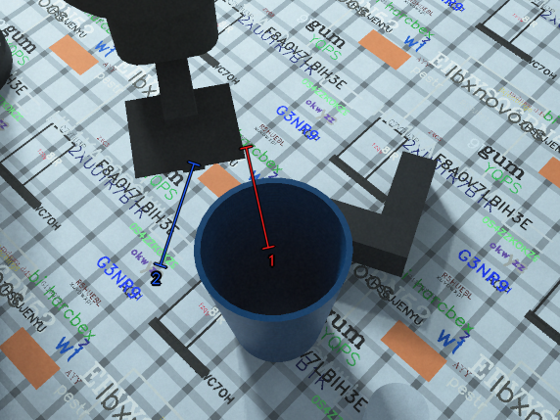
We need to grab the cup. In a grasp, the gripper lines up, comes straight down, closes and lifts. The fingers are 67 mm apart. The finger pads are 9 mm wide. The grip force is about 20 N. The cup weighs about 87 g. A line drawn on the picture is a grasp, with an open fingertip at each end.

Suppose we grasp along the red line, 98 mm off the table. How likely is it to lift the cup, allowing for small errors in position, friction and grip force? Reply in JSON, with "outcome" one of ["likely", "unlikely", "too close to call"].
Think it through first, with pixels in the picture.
Open fingertips: [246, 147] and [268, 247]
Way in: clear.
The fingers overlap it by 14 mm from their tips.
Width at the pads: 5 mm
Once gripped, the pads press on it head-on.
Weight: about 87 g
Center of mass: [275, 287], 40 mm horizontally from the middle of where it's gripped
The pads can hold that.
Answer: {"outcome": "likely"}
